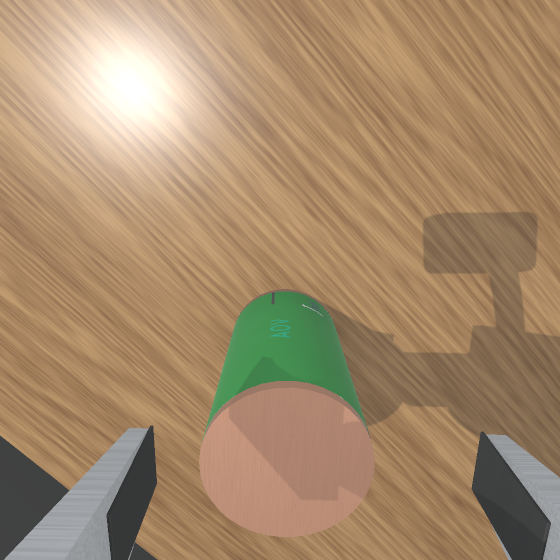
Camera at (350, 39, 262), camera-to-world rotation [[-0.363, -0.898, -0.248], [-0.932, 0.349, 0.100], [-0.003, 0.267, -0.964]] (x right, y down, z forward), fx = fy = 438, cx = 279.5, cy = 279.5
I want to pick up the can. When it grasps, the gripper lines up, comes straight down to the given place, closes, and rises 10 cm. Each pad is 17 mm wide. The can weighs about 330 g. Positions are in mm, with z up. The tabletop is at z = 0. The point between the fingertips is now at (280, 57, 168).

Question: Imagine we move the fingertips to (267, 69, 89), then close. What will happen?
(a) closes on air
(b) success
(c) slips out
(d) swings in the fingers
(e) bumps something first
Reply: b

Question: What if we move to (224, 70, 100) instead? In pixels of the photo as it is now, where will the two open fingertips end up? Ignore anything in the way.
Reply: (227, 463) and (411, 466)

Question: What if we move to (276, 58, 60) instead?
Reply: (218, 318) and (381, 321)

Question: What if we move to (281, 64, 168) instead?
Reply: (130, 460) and (449, 466)

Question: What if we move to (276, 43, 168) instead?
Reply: (213, 447) and (536, 453)

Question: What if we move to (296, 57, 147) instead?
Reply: (150, 360) and (429, 365)

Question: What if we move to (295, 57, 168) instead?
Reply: (128, 404) and (459, 410)
